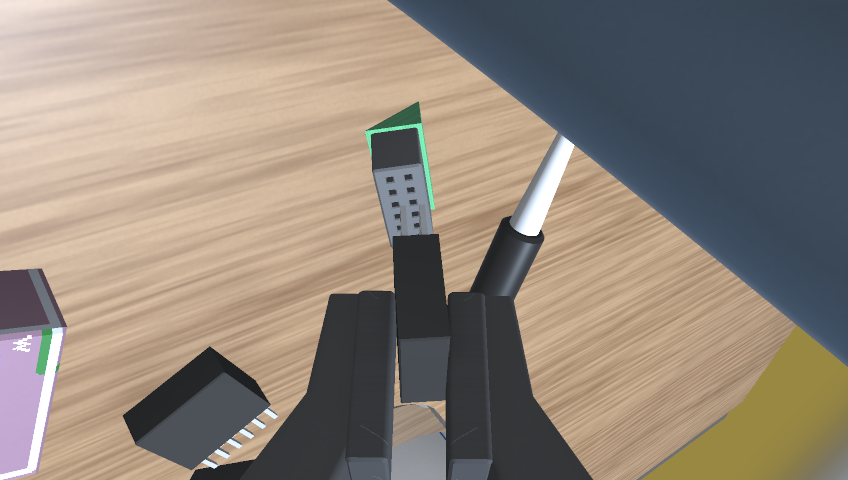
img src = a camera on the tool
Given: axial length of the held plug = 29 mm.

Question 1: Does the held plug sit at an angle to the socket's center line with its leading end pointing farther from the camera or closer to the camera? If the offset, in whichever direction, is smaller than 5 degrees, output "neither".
neither

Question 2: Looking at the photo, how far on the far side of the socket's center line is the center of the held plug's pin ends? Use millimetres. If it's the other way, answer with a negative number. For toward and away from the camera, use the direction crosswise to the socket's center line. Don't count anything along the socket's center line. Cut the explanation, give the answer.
0.5

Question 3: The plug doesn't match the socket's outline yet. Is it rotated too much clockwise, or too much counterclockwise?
It's rotated too much clockwise.

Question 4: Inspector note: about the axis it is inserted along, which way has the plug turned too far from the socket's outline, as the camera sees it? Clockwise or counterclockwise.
clockwise

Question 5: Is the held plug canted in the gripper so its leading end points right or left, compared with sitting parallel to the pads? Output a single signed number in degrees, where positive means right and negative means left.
-4.9

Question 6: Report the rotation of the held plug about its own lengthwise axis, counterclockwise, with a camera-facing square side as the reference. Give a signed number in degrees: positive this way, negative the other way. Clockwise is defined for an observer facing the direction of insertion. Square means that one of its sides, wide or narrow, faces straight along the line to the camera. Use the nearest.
-2.9
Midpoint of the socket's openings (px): x=405, y=209
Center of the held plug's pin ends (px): x=412, y=237
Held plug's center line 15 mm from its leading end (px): x=417, y=302
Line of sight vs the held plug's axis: 51.3 degrees
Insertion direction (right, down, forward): [-0.08, -0.77, 0.64]
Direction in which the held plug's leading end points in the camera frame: [-0.07, -0.78, 0.62]
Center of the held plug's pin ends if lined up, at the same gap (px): x=407, y=235
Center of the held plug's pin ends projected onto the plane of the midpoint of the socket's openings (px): x=410, y=211
